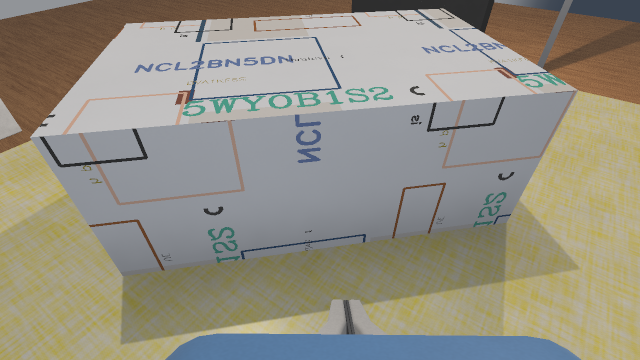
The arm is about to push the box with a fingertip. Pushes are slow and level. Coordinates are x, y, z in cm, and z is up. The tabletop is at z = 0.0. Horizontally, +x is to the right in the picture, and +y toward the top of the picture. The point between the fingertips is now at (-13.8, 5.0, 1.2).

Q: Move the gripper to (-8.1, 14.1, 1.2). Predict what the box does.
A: It slides, and turns counterclockwise by about 20° (seen from above).

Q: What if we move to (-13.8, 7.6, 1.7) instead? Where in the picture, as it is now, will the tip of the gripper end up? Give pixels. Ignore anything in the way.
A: (341, 252)

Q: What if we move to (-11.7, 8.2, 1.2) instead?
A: (386, 249)

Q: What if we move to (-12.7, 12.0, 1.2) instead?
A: (357, 193)

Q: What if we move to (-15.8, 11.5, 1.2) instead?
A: (302, 199)
